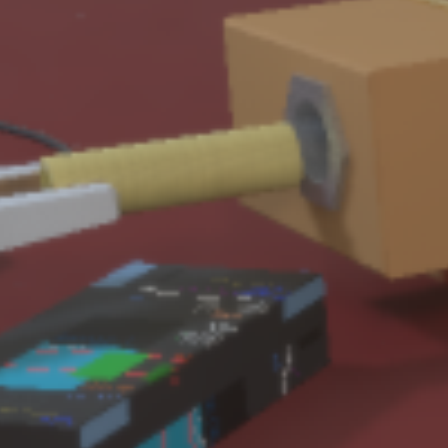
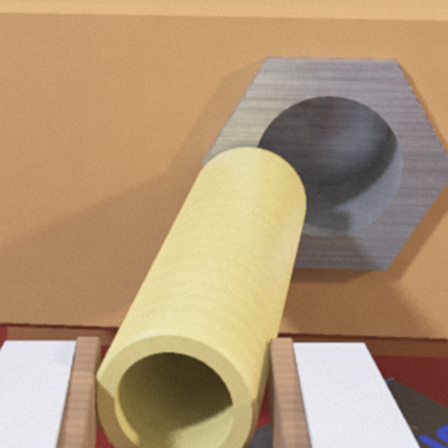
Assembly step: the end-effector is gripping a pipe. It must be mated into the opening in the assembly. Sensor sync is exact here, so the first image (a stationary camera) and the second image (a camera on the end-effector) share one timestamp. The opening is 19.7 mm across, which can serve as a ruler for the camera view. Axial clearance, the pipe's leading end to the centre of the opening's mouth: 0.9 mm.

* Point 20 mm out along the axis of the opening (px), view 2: [334, 219]

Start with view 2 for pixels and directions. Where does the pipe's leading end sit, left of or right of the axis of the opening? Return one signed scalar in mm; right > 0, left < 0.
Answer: -10.6

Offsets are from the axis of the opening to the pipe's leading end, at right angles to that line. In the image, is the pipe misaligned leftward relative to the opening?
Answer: Yes
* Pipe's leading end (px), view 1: [291, 155]
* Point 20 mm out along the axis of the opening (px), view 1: [229, 156]
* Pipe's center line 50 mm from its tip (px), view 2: [186, 372]
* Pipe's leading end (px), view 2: [249, 201]
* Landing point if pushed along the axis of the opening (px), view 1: [294, 154]

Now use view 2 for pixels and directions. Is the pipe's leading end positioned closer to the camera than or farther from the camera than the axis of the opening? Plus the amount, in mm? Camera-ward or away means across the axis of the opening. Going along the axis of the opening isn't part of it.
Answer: Farther, 4.2 mm

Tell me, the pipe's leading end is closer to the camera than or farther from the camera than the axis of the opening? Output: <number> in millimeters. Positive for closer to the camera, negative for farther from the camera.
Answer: -4.2

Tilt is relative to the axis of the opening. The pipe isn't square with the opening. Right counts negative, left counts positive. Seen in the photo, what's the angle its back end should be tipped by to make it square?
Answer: -6°

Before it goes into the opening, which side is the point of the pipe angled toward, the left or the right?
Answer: It's angled toward the right.
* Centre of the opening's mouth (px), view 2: [327, 167]
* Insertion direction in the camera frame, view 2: [0.07, -0.27, 0.96]
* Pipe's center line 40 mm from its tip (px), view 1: [122, 180]
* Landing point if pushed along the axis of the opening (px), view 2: [249, 199]
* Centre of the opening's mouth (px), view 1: [311, 142]
